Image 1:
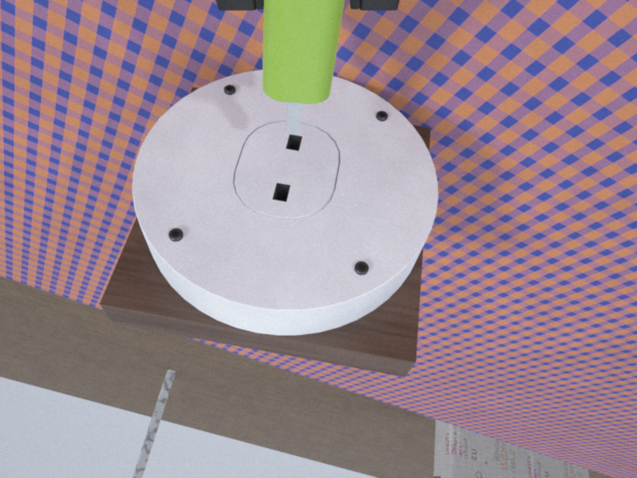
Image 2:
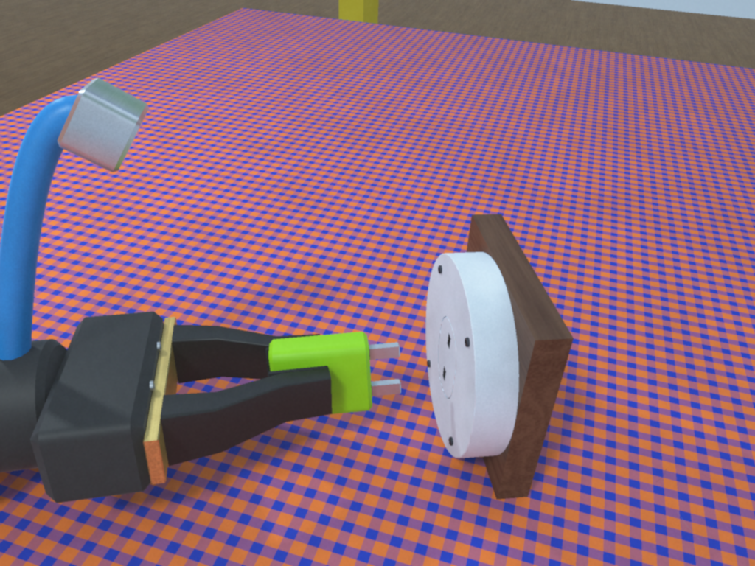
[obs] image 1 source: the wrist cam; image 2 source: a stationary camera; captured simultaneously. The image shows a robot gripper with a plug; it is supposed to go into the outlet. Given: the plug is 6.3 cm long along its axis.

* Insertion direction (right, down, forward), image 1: [-0.07, 0.52, 0.85]
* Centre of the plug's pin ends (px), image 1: x=293, y=103
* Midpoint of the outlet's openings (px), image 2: x=446, y=357
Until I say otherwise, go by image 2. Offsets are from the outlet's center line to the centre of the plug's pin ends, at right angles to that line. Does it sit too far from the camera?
Yes.
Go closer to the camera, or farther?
Closer.
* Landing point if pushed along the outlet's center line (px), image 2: x=445, y=365
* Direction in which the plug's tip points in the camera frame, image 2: [0.99, -0.08, 0.07]
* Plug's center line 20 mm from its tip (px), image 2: x=360, y=371
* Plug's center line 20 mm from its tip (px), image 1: x=298, y=44
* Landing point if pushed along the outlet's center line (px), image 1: x=291, y=154
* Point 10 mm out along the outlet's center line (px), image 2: x=427, y=358
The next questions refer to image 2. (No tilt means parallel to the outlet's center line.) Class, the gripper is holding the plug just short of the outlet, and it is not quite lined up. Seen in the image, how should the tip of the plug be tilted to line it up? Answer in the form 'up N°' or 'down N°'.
down 2°
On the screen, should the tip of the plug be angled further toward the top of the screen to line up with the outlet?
No
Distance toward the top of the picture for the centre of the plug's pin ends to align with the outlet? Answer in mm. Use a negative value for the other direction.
4
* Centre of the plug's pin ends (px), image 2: x=400, y=368
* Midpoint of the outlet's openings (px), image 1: x=288, y=166
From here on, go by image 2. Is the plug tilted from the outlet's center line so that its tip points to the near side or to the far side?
Near side
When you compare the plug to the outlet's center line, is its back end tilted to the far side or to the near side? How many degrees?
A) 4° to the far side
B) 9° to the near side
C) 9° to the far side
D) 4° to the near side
A
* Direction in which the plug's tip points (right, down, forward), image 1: [-0.10, 0.57, 0.81]
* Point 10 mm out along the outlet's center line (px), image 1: x=288, y=146
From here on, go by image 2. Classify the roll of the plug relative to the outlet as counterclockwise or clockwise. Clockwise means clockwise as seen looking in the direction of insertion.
Counterclockwise
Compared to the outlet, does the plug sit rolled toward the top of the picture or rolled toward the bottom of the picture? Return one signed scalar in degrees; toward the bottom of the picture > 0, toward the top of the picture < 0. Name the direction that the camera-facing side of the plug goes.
-9
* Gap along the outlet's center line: 23 mm
